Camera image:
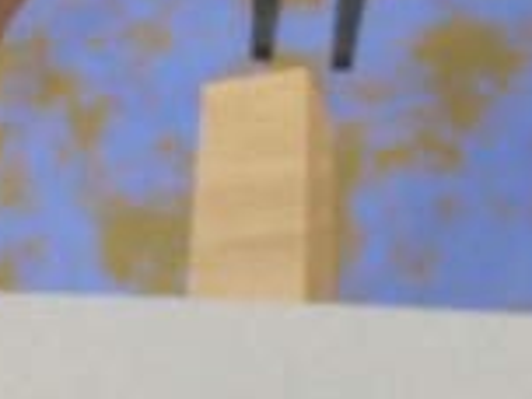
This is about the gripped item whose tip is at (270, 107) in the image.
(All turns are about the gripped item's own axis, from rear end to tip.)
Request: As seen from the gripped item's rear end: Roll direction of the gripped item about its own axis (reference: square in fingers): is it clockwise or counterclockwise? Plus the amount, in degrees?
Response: counterclockwise, 18°

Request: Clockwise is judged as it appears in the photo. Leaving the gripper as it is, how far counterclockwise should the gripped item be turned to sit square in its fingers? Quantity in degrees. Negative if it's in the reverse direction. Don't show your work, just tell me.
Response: -18

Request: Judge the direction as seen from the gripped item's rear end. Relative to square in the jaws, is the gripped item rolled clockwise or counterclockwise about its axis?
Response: counterclockwise

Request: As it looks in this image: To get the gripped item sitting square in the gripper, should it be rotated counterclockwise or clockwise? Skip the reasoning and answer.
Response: clockwise
